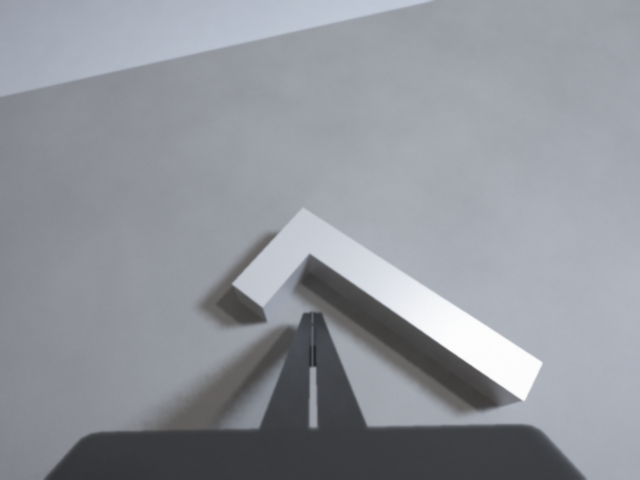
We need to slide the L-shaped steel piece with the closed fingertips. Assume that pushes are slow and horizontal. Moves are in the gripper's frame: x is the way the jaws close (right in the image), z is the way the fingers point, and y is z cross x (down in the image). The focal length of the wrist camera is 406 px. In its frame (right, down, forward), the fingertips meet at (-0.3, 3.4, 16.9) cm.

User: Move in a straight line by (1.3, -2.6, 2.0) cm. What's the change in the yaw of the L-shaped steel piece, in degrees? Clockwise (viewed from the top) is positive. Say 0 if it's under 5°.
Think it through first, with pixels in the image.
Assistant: The push goes from (312, 320) to (339, 249).
In the image, it goes mostly up.
The center of mass is at (369, 296).
The push's line passes left of the center of mass.
Pushing up, left of the center of mass, turns it clockwise.
Answer: 15
